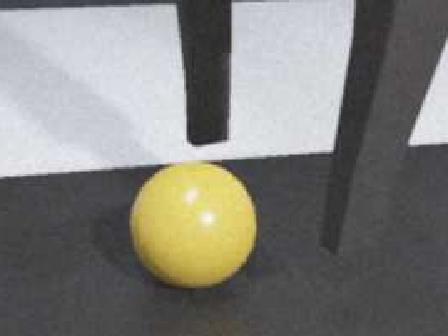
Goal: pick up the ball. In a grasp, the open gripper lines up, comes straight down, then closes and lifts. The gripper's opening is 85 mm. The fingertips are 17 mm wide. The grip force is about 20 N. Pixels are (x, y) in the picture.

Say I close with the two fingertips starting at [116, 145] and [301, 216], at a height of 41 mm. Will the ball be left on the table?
Yes.
